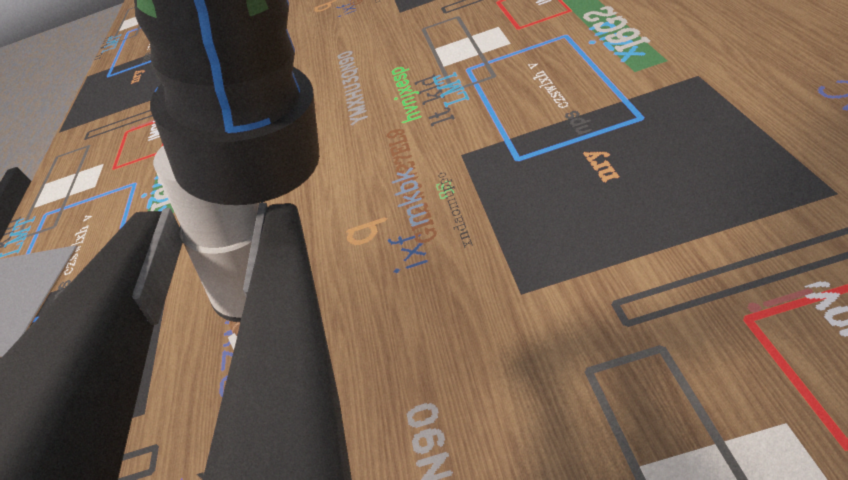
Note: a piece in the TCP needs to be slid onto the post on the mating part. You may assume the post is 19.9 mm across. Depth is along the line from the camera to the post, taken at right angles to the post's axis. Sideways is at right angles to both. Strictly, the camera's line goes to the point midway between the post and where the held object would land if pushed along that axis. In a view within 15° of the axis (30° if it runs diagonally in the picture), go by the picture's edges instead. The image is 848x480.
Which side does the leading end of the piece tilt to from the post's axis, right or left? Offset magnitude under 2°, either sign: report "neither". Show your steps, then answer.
Leading end at (248, 158)
30 mm back along its center line: (215, 13)
If it were straight, that would be at (204, 12)
The difference has a component of 10.0 px right
At about 6.19 px/mm, that's 10.0 / 6.19 = 1.6 mm
Its tail end leans asin(1.6 / 30) = 3° that way, so its leading end points left
Final answer: left
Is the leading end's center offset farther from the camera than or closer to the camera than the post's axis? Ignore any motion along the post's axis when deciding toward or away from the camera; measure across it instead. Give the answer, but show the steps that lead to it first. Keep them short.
Leading end at (248, 158), post at (199, 153)
Gap along the axis ≈ 5.8 mm
Pushed straight on, it lands at (254, 179)
Its miss has a component of 39.6 px closer to the camera
Scale that way ≈ 2.67 px/mm
Offset = 39.6 / 2.67 = 14.8 mm
Final answer: closer
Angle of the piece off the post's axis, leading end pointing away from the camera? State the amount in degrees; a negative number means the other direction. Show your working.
Leading end at (248, 158)
30 mm back along its center line: (215, 13)
If it were straight, that would be at (204, 12)
The difference has a component of 2.7 px closer to the camera
At about 2.49 px/mm, that's 2.7 / 2.49 = 1.1 mm
Its tail end leans asin(1.1 / 30) = 2° that way, so its leading end points farther from the camera
Final answer: +2
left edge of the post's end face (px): (153, 165)
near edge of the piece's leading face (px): (265, 202)
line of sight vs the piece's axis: 53°
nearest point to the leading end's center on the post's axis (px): (191, 132)
